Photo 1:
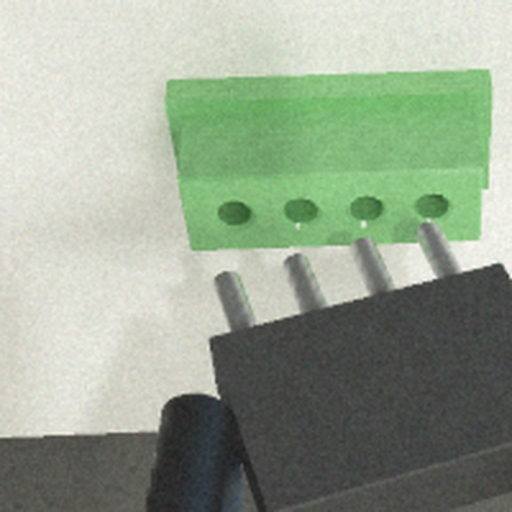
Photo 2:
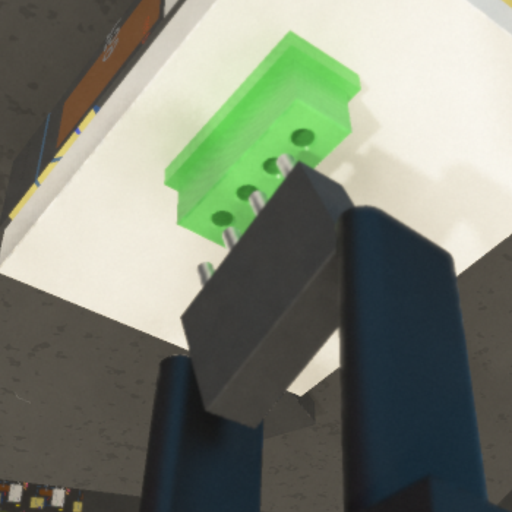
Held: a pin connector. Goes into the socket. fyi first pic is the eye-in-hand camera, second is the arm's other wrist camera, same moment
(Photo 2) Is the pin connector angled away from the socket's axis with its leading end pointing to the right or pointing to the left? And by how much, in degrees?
12° left
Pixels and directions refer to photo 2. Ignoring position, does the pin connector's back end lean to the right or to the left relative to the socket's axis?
right
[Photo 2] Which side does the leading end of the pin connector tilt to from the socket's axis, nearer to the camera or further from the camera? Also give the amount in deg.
13° further
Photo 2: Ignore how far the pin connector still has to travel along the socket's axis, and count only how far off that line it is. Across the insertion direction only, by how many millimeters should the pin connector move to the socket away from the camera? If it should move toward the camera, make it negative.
+1.9 mm
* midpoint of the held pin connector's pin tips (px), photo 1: (328, 255)
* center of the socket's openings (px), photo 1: (333, 212)
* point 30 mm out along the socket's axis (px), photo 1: (335, 406)
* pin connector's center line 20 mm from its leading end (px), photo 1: (386, 386)
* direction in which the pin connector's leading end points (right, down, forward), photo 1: [-0.34, -0.73, 0.59]
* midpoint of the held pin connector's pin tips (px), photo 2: (244, 216)
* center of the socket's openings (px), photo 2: (260, 181)
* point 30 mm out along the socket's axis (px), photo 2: (267, 309)
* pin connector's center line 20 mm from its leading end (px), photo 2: (272, 283)
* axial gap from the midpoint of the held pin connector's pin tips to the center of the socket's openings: 10.8 mm
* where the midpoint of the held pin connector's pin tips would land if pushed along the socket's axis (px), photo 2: (243, 174)
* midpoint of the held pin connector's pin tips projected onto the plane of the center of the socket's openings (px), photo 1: (328, 190)
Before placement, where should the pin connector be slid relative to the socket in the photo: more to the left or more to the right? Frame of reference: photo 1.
It should be slid more to the right.
